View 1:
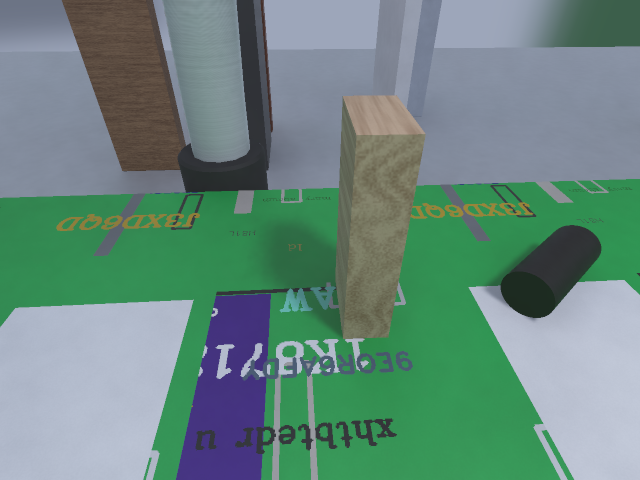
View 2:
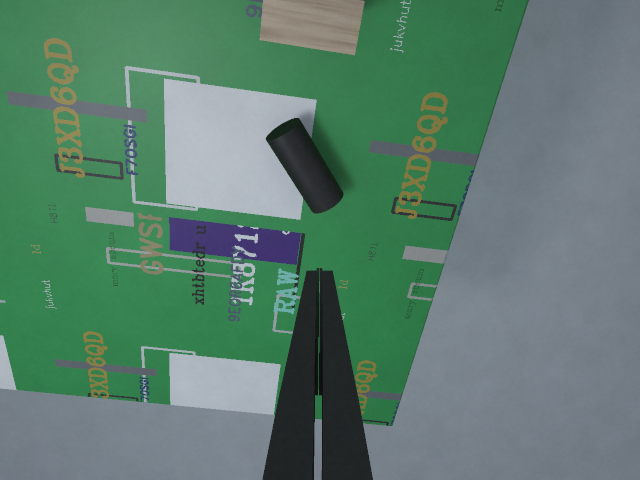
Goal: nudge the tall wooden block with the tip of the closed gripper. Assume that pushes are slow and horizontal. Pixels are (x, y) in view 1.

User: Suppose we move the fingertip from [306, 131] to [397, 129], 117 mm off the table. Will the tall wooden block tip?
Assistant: Yes
